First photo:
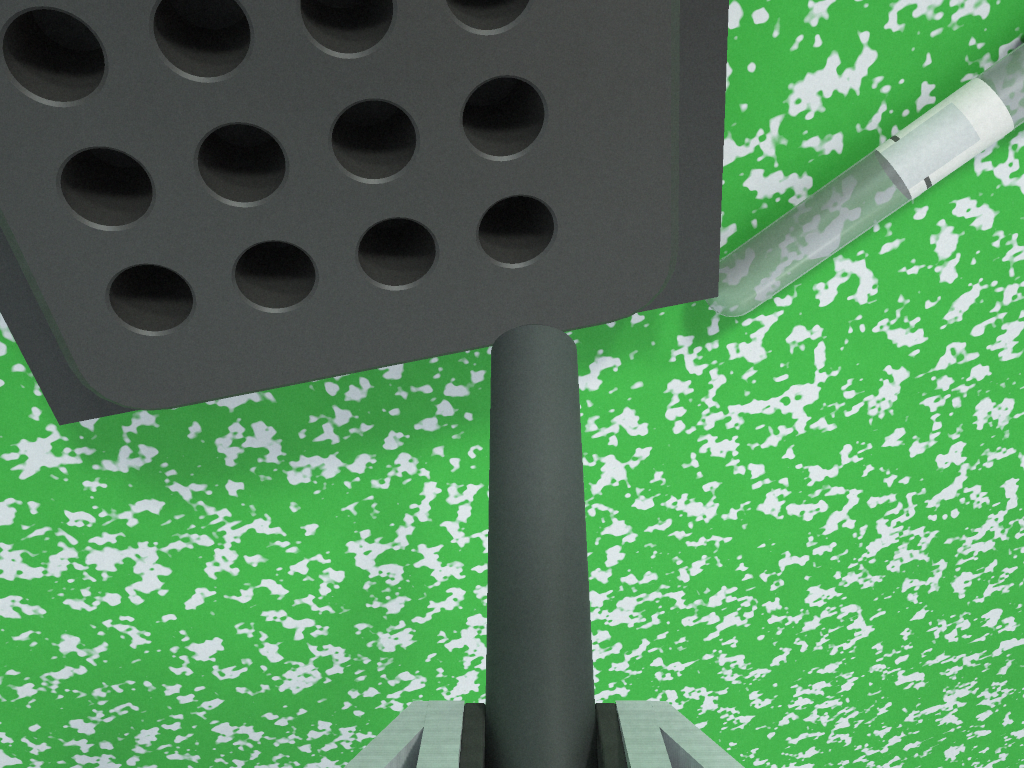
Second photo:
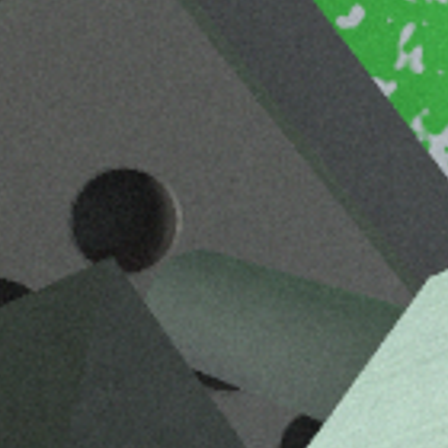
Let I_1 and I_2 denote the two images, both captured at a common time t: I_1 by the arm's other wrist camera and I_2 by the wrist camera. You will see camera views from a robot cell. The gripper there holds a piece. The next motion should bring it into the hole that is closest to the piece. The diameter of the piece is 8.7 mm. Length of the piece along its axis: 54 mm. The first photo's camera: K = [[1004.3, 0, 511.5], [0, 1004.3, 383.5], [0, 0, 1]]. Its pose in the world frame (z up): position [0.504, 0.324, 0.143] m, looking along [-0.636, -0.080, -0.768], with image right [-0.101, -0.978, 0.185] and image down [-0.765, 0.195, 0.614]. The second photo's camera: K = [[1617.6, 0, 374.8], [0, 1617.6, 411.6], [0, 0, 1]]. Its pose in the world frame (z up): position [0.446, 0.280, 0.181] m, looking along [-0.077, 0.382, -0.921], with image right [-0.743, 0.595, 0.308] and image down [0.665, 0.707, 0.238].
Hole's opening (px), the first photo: [517, 232]
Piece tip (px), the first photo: [533, 348]
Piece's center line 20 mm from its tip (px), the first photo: [536, 521]
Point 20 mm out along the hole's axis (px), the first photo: [552, 325]
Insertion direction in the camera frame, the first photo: [-0.18, -0.61, 0.77]
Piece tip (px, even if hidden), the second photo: [192, 306]
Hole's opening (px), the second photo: [125, 222]
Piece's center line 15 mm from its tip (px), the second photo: [301, 343]
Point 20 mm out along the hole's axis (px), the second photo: [168, 255]
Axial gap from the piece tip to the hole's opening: 24.9 mm
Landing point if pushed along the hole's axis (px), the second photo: [135, 256]
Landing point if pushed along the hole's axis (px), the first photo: [492, 227]
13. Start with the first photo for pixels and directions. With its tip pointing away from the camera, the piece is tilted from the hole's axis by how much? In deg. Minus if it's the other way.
-10.6
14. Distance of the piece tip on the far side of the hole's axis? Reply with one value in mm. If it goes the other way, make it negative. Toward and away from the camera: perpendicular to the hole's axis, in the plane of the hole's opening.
-1.9
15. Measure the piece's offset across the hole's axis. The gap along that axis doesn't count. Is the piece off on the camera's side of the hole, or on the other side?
the camera's side
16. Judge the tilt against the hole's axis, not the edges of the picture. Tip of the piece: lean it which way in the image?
Left
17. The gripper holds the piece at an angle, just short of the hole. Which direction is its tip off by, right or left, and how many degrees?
Right, 14.0 degrees
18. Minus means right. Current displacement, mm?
2.6 mm
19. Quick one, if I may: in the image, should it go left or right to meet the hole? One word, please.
right
